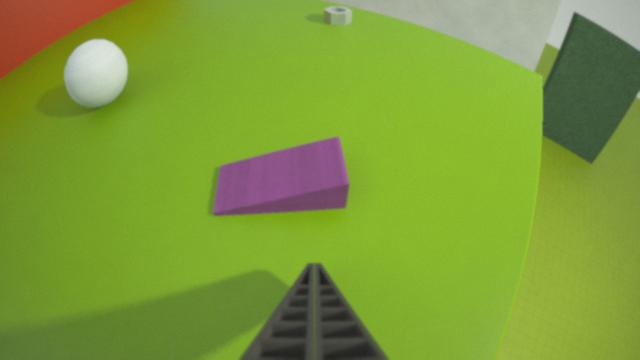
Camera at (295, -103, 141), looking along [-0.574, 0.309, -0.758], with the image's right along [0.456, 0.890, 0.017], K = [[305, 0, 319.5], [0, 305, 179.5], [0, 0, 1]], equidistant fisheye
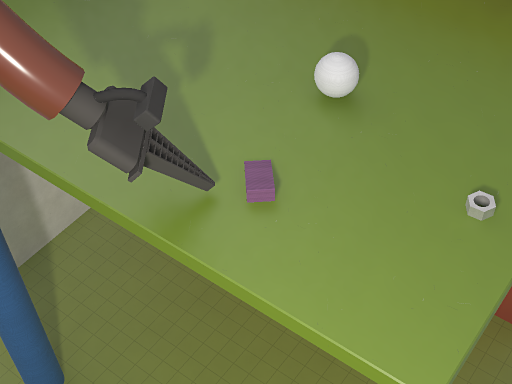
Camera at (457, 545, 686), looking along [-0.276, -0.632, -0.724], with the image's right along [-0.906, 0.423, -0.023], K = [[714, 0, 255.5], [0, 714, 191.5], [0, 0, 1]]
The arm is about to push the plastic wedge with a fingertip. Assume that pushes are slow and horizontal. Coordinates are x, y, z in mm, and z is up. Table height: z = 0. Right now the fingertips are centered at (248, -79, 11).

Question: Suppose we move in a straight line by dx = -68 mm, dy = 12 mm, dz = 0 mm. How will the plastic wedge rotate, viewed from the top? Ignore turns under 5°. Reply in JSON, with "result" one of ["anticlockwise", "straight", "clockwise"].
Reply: {"result": "clockwise"}

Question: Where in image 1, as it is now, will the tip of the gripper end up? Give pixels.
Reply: (281, 170)
